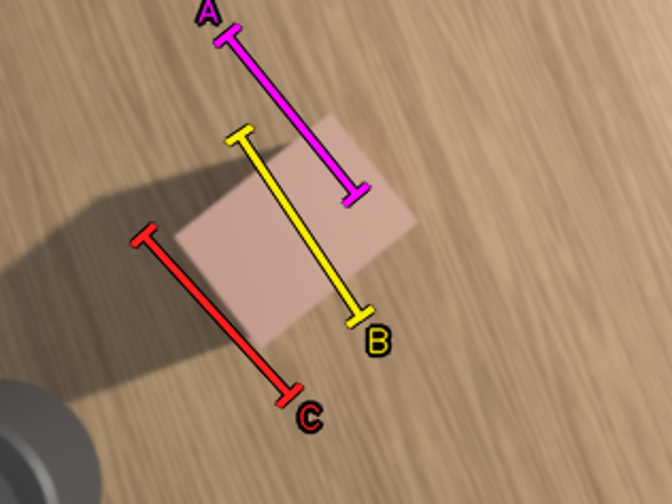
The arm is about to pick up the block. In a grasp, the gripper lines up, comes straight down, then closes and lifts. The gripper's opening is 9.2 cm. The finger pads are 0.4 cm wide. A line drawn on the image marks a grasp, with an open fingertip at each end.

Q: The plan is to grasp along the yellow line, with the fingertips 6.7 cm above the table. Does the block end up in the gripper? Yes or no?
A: Yes
